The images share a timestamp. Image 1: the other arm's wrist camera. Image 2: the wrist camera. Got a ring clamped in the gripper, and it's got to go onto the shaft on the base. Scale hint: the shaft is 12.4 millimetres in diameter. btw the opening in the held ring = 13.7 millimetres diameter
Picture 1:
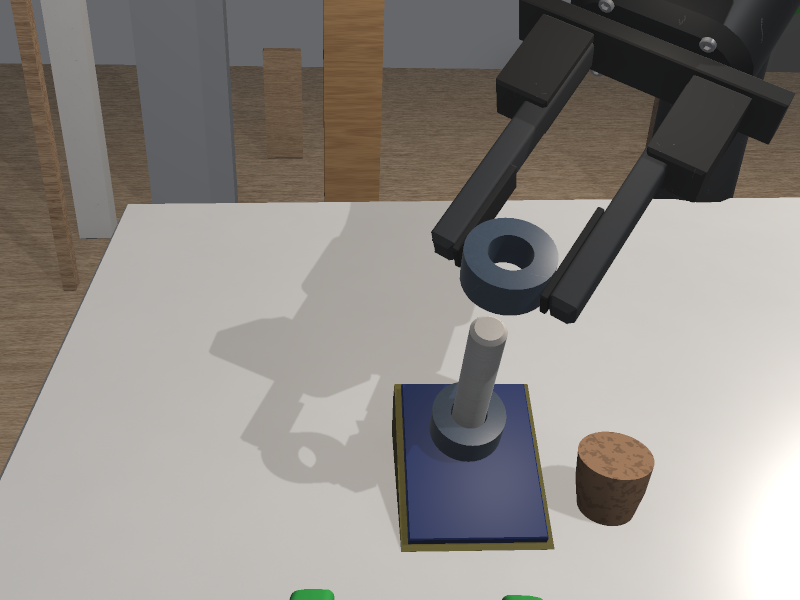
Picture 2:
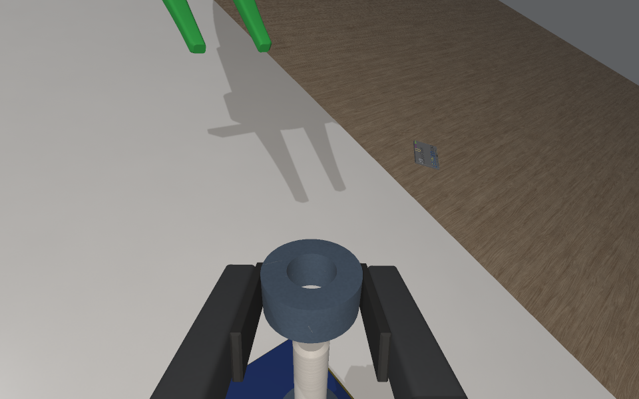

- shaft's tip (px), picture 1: (489, 328)
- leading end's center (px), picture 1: (505, 279)
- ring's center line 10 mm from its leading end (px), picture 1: (509, 258)
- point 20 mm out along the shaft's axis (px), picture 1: (498, 288)
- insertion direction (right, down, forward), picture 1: [-0.06, 0.63, 0.78]
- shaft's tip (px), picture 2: (311, 338)
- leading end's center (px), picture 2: (311, 302)
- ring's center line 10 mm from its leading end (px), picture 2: (311, 276)
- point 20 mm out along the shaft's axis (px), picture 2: (311, 297)
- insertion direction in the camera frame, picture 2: [-0.02, 0.84, 0.54]
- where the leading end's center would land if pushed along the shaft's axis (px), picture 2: (310, 347)
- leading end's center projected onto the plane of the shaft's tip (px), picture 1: (494, 322)
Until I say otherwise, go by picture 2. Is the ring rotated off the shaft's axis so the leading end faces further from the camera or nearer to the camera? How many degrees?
nearer, 2 degrees
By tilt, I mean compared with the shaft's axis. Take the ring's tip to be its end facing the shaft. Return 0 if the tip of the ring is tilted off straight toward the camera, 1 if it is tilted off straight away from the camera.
0
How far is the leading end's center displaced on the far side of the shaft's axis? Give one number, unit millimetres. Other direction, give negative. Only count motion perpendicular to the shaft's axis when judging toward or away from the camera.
-3.2
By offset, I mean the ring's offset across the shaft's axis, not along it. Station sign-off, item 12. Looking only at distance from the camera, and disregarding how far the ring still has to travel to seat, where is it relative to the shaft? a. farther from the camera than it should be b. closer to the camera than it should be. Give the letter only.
b
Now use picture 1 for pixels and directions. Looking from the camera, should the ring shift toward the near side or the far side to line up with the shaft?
Near side
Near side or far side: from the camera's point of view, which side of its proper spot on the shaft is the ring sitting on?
Far side
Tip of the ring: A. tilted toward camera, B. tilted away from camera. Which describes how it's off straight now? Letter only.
B
